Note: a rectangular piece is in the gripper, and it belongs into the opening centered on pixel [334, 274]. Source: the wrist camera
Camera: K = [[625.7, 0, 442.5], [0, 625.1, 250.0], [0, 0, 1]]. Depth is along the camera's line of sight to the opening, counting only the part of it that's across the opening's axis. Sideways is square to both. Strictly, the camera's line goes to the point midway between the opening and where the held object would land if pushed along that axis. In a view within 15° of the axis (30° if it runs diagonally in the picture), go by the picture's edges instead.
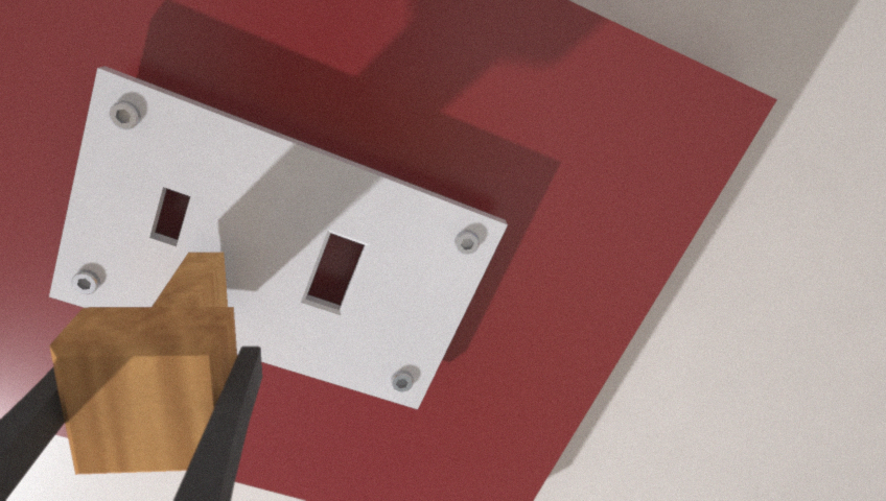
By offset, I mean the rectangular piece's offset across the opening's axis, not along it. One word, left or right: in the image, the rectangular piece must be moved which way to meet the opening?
right
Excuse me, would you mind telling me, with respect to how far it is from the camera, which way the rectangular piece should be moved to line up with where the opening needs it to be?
Nearer the camera
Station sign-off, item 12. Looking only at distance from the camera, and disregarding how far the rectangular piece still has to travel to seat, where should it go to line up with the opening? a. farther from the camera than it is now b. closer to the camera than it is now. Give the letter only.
b
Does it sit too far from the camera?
Yes.
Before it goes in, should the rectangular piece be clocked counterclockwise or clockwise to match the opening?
clockwise
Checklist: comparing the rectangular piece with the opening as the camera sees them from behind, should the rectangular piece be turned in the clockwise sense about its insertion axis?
Yes
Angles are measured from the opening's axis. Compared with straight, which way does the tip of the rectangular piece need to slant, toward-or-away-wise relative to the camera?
Toward the camera
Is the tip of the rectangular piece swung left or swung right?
It's swung left.
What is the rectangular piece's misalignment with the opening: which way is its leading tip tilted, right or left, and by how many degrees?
Left, 3 degrees
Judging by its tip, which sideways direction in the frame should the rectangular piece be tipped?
Right
